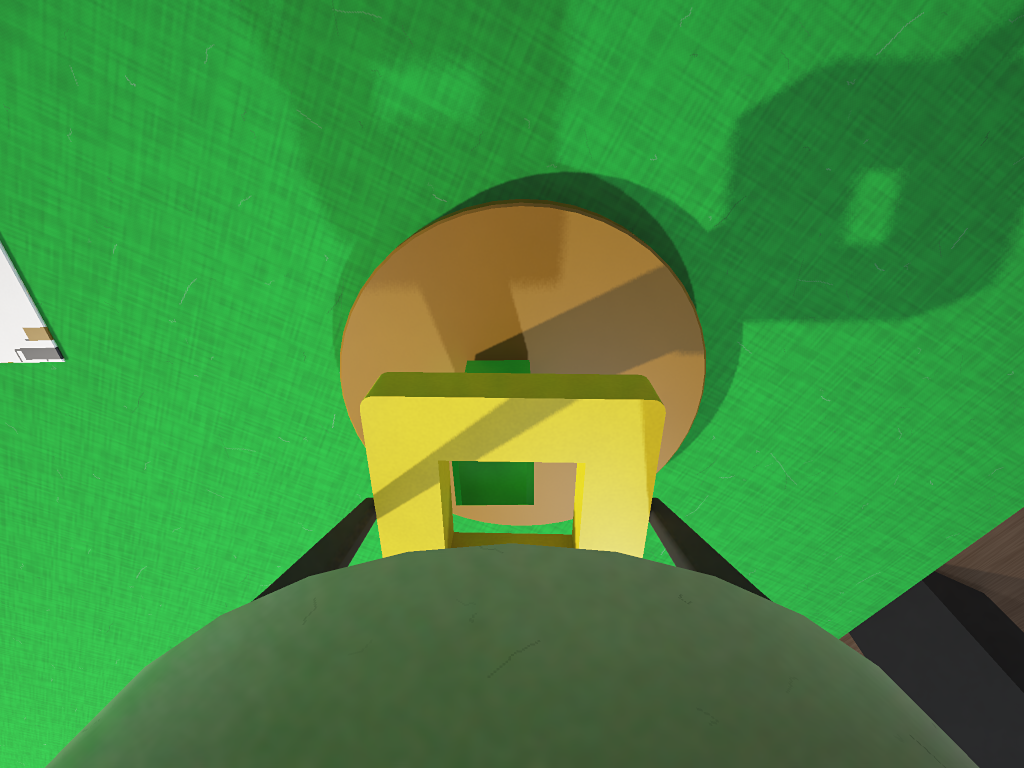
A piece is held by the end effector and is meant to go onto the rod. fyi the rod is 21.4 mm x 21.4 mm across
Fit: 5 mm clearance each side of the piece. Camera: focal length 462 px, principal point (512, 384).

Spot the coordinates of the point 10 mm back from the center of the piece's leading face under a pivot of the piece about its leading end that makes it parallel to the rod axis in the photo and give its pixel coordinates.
(512, 514)
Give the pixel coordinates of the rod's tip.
(493, 479)
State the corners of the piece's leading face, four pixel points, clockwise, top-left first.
(376, 371), (652, 374), (623, 577), (403, 572)
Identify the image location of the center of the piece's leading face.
(512, 485)
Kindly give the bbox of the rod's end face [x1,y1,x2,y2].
[457, 452, 526, 505]
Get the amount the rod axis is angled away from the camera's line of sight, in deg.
40.6°
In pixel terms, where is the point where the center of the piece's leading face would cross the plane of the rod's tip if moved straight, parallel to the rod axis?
(512, 475)
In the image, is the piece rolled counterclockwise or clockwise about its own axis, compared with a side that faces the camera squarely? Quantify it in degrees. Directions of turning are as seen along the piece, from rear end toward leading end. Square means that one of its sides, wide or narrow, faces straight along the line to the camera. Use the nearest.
Counterclockwise, 1.7°
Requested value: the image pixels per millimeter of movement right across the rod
3.8
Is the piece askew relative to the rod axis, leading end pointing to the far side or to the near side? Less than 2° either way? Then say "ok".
Far side
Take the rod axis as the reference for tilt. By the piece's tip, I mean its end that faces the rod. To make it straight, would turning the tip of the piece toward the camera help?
Yes
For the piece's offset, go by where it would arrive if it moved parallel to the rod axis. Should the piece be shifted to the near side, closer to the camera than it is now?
No
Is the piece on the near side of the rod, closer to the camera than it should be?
Yes
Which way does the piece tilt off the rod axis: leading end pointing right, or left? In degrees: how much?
Right, 1.1°
